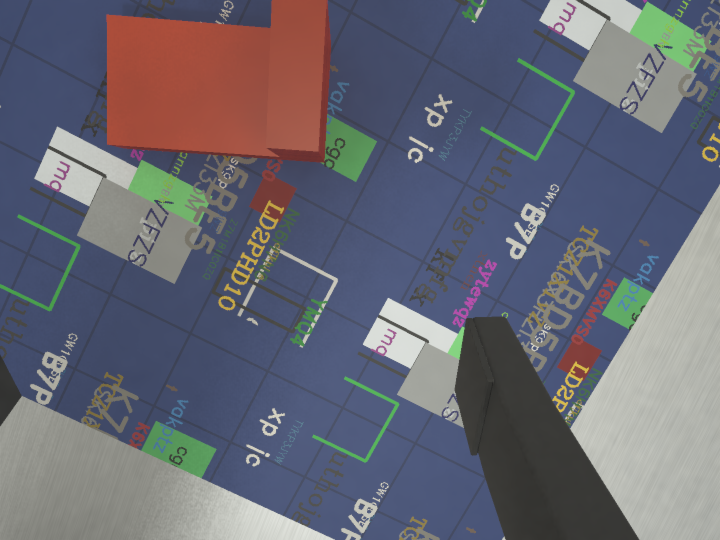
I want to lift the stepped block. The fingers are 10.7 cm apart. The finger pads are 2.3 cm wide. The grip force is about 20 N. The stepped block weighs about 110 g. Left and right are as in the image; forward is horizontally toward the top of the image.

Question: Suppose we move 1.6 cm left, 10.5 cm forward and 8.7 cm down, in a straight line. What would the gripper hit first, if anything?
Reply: Nothing
